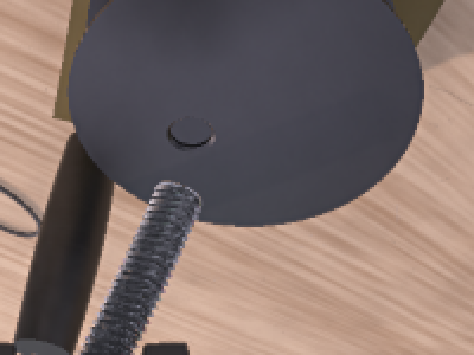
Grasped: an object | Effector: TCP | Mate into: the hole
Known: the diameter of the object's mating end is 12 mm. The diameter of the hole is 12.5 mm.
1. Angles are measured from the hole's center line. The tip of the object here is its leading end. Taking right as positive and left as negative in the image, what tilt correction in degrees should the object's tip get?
-16°

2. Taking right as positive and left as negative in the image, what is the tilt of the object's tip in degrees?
16°

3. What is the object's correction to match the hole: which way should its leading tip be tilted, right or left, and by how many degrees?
Left, 16 degrees

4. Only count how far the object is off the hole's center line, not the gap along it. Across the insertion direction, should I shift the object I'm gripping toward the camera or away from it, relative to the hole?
I should shift it away from the camera.

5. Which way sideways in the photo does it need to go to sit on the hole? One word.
right

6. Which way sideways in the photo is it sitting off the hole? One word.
left

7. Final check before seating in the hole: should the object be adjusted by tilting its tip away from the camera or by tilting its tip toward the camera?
It should be adjusted by tilting its tip 14° away from the camera.
